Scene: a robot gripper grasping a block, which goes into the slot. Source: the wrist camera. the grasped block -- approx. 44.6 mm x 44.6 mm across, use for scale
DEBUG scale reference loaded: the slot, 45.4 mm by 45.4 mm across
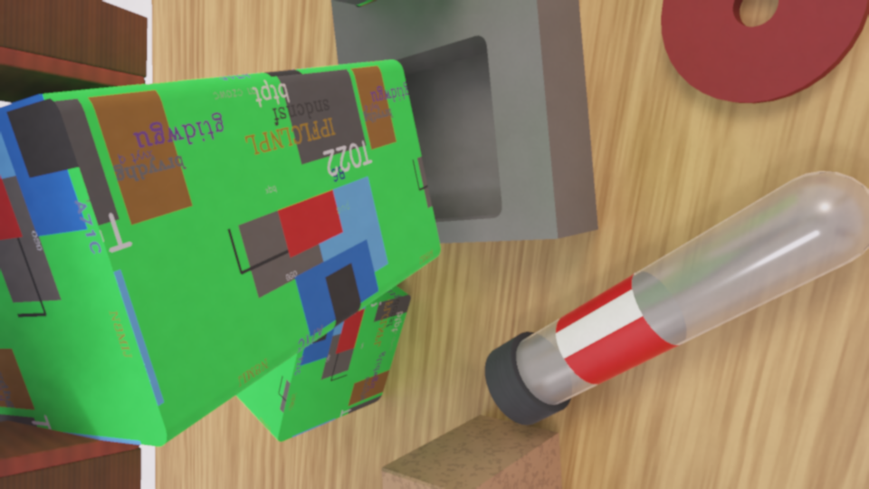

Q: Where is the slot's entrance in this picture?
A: (426, 138)
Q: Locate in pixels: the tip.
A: (340, 174)
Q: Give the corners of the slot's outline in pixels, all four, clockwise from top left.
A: (360, 70), (485, 32), (503, 217), (377, 226)
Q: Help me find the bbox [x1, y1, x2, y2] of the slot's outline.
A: [360, 32, 503, 226]
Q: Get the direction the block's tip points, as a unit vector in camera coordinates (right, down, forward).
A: [0.45, -0.29, 0.84]
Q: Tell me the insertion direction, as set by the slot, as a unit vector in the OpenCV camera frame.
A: [0.65, -0.12, 0.75]
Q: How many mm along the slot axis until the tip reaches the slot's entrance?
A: 31.3 mm
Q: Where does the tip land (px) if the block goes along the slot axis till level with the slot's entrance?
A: (428, 169)
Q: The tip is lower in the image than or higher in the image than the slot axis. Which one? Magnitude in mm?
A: lower, 8.2 mm
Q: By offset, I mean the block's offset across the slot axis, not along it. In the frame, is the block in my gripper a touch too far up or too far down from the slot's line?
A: down
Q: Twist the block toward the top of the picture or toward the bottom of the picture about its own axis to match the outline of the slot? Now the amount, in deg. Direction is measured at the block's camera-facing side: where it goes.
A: 0°
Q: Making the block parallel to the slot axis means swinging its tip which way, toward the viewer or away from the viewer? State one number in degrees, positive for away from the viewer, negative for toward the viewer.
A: -13
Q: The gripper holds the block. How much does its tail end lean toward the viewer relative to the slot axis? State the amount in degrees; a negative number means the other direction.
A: 13
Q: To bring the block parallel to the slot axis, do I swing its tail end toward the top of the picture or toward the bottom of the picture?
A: up
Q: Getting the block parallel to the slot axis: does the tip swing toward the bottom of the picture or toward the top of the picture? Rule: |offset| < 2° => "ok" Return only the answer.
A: down
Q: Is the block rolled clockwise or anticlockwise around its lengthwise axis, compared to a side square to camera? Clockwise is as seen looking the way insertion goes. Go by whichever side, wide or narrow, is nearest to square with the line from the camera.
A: clockwise
